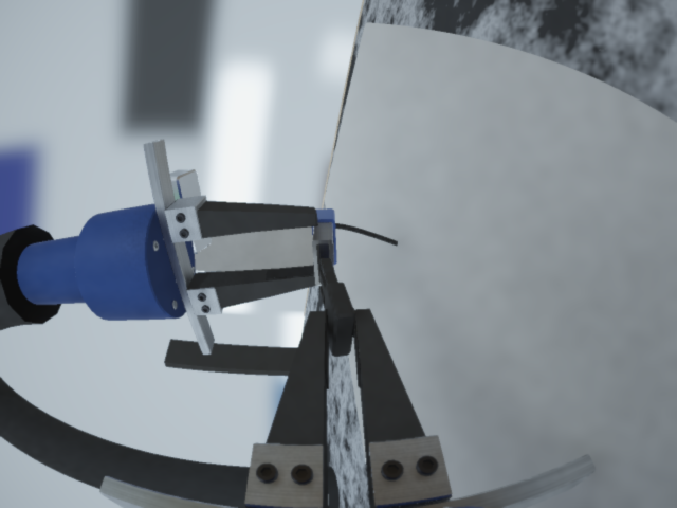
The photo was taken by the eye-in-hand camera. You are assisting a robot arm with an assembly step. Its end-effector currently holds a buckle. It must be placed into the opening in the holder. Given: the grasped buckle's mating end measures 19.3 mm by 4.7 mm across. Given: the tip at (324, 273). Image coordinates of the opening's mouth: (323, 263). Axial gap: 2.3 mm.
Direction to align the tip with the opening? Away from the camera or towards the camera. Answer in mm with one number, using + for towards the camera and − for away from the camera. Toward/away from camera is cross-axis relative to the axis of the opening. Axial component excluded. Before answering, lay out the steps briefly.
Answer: Tip at (324, 273), opening at (323, 263)
Gap along the axis ≈ 2.3 mm
Pushed straight in, it lands at (324, 271)
Its miss has a component of 7.5 px away from the camera
Scale that way ≈ 1.87 px/mm
Offset = 7.5 / 1.87 = 4.0 mm
Answer: 4.0
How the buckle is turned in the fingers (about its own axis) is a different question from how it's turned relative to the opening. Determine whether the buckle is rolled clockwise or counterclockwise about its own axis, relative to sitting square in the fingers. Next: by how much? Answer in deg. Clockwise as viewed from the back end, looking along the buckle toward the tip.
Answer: clockwise, 6 degrees
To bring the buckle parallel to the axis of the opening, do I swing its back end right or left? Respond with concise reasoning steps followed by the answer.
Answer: Tip at (324, 273)
30 mm back along its center line: (338, 319)
If it were straight, that would be at (323, 314)
The difference has a component of 15.2 px right
At about 2.6 px/mm, that's 15.2 / 2.6 = 5.8 mm
Its back end leans asin(5.8 / 30) = 11° that way, so its tip points left
Answer: left
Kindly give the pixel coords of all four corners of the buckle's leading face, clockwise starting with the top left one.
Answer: (320, 258), (330, 257), (328, 288), (318, 288)
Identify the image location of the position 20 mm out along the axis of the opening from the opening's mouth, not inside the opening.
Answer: (323, 287)
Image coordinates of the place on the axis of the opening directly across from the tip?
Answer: (323, 266)
